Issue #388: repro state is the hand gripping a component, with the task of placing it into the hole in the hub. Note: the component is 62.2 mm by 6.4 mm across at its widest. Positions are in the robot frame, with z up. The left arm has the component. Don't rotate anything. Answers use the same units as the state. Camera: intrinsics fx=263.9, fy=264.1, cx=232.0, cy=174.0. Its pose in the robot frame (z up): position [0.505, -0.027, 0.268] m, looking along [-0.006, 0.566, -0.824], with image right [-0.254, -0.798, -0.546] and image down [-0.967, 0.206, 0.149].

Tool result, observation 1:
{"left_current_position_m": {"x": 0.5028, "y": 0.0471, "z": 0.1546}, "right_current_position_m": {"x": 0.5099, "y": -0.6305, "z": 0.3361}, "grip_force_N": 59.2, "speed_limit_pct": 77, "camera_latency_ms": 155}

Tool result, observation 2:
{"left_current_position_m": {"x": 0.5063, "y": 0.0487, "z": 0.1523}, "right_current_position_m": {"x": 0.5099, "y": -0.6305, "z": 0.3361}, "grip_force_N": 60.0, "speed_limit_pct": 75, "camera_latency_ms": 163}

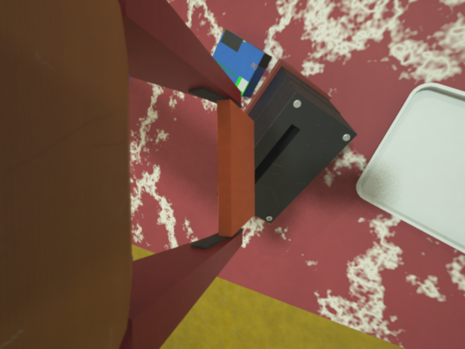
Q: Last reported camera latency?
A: 163 ms
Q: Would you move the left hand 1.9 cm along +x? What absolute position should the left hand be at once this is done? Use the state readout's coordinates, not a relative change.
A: {"x": 0.5253, "y": 0.0487, "z": 0.1523}
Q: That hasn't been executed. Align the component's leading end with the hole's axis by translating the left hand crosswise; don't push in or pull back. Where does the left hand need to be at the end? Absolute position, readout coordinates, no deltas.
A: {"x": 0.4990, "y": 0.0394, "z": 0.1440}
